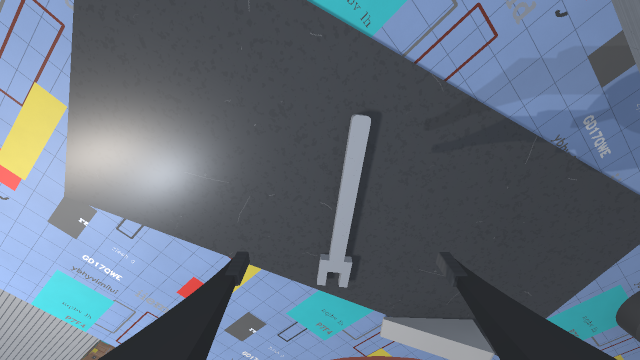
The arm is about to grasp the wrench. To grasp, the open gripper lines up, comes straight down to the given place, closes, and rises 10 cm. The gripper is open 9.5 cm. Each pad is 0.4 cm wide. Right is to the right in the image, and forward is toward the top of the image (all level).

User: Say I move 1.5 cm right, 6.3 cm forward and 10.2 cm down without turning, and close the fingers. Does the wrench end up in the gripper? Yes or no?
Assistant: No

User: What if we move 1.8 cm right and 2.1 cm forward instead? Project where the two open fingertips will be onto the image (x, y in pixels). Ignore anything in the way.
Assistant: (281, 222) and (482, 222)

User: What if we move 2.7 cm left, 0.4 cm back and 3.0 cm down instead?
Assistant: (223, 229) and (370, 230)

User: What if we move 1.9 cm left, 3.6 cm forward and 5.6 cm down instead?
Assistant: (241, 158) and (379, 158)

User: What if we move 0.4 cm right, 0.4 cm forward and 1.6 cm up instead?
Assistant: (246, 274) and (464, 275)
